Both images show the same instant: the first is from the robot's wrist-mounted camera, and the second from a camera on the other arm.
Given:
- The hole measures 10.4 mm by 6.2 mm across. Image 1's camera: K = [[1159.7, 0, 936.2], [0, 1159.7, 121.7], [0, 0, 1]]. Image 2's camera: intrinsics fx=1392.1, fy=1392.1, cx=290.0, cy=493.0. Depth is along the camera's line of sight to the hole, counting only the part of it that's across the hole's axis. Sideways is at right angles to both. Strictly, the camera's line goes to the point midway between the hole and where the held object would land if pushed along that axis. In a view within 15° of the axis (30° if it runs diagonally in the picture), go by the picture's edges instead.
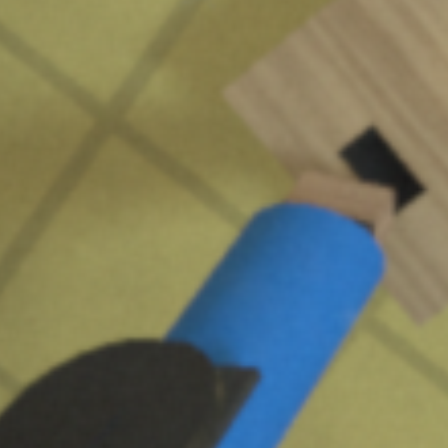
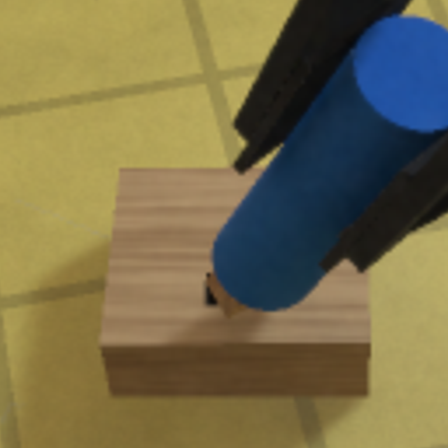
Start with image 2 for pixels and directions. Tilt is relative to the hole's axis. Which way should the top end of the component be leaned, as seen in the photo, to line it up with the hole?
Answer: Left

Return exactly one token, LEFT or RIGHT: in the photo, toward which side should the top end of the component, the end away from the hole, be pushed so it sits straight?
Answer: LEFT

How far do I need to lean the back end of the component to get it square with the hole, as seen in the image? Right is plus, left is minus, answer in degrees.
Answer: -20°

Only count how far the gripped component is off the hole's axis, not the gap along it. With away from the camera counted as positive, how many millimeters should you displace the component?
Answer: 3 mm

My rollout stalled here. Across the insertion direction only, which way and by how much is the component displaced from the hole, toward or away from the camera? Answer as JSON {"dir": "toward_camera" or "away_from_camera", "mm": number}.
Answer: {"dir": "toward_camera", "mm": 3}

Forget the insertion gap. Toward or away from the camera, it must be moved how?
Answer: Away from the camera

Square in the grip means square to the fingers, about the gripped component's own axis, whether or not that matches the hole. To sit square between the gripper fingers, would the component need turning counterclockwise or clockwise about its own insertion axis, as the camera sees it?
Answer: Counterclockwise

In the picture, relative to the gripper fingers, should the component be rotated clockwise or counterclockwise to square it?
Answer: It should be rotated counterclockwise.

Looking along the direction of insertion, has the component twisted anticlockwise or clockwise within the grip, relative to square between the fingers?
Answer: clockwise

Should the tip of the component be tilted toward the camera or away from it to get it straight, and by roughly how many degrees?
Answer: Toward the camera, 19°

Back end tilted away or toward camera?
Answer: toward

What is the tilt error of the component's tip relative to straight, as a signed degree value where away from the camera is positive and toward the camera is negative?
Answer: +19°

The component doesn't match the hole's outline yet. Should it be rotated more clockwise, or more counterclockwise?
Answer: It should be rotated more clockwise.
